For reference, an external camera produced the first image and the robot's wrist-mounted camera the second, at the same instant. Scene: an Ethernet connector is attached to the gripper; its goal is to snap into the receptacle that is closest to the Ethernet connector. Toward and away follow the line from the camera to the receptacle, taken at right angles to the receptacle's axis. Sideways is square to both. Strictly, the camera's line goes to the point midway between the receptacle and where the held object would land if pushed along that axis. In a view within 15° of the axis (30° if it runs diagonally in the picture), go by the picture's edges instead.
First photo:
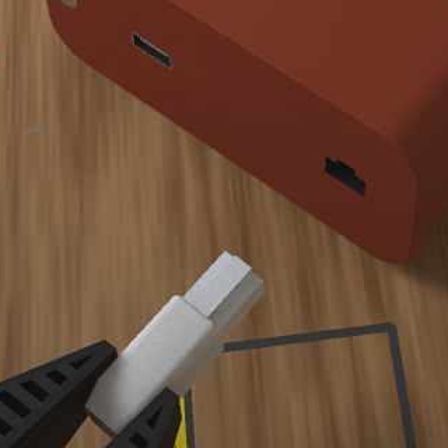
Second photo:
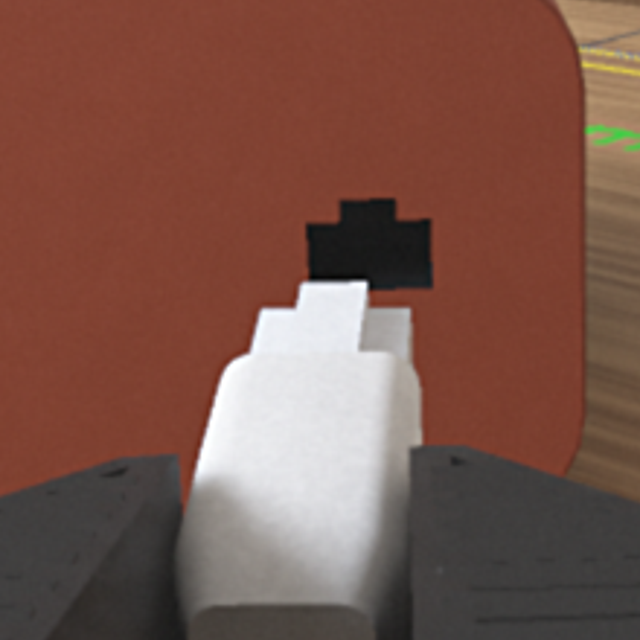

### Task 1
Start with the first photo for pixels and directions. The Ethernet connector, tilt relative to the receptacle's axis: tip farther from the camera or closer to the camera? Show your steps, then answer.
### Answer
Tip at (245, 270)
30 mm back along its center line: (154, 373)
If it were straight, that would be at (157, 372)
The difference has a component of 3.9 px farther from the camera
At about 1.28 px/mm, that's 3.9 / 1.28 = 3.0 mm
Its rear end leans asin(3.0 / 30) = 6° that way, so its tip points closer to the camera
Answer: Closer

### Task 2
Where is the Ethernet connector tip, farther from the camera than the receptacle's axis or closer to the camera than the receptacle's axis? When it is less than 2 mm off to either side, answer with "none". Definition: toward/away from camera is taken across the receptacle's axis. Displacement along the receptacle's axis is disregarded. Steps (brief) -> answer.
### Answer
The first photo: tip at (245, 270), receptacle at (345, 176)
The second photo: tip at (338, 346), receptacle at (369, 256)
Let g be the gap along the axis, d the offset away from the first photo's camera, and s the offset to the right in the first photo
s ≈ -3.2 mm
In the first photo it looks 30.8 mm out along the axis: 0.9 g + 0.43 d = 30.8
In the second photo it looks 7.1 mm out along the axis: 0.3 g + 0.92 d + 0.26 s = 7.1
Solving: g = 35.7 mm, d = -3.0 mm
Answer: Closer

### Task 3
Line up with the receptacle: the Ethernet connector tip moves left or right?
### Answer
Right
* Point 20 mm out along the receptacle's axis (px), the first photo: (294, 235)
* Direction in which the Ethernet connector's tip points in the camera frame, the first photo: [0.62, -0.62, 0.48]
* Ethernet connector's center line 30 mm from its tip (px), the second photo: (306, 544)
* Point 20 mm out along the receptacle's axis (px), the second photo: (368, 324)
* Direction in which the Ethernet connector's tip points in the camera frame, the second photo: [0.05, -0.41, 0.91]
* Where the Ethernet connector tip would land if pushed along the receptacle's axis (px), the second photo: (346, 220)
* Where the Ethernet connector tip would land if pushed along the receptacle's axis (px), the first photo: (338, 164)

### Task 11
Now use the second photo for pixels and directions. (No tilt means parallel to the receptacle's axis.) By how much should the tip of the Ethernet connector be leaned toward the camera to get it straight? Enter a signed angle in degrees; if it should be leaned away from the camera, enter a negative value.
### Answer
-5°

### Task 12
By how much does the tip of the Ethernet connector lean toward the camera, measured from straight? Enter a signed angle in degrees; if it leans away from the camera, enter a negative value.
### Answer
5°
